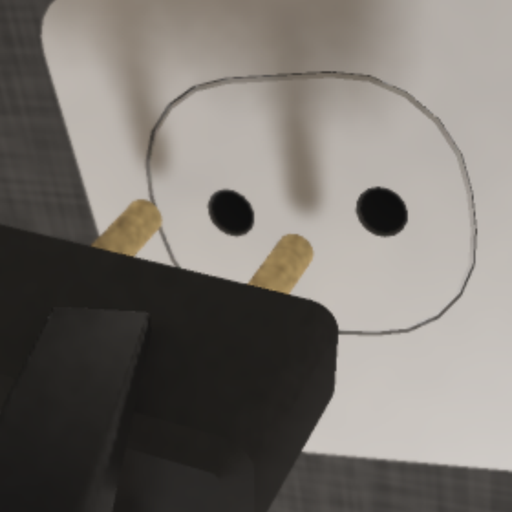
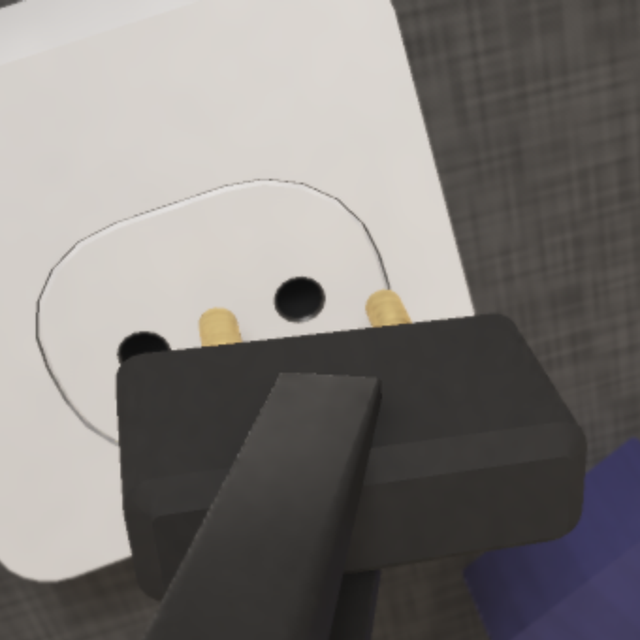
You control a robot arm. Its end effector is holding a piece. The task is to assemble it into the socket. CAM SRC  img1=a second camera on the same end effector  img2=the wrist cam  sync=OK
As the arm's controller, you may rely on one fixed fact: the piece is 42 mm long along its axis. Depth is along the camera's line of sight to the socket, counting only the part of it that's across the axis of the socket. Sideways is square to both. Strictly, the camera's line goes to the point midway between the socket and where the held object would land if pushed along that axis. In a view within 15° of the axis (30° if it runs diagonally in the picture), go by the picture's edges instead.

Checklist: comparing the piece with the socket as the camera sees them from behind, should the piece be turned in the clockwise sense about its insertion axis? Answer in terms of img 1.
No

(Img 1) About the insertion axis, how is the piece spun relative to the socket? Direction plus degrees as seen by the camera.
CW 14°

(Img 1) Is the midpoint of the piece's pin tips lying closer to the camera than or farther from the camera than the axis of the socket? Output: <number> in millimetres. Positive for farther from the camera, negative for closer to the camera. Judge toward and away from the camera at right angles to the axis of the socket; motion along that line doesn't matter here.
7.1

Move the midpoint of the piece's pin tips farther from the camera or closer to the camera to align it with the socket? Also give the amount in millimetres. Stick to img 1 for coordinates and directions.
7.1 mm closer

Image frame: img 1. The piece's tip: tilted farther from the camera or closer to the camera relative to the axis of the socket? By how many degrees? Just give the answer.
1° closer

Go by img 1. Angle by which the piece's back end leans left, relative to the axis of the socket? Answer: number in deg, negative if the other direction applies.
-2

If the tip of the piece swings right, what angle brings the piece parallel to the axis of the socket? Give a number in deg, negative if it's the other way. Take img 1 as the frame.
2

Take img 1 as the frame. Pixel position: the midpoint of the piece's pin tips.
(220, 230)

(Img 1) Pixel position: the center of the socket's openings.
(304, 212)

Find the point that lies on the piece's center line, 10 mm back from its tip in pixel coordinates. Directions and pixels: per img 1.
(184, 275)

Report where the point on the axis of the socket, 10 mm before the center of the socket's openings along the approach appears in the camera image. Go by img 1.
(269, 253)

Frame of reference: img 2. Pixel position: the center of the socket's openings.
(222, 327)

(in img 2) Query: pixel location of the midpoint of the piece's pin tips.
(301, 313)

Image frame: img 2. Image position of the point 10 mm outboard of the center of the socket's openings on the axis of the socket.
(234, 370)

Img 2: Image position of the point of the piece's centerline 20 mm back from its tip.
(330, 400)

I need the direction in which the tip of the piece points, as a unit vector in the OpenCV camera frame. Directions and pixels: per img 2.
[-0.28, -0.57, 0.77]

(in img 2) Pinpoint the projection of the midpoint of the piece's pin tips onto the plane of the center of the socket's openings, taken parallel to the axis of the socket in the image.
(295, 298)

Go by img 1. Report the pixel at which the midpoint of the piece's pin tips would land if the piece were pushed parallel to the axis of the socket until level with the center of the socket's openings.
(234, 216)
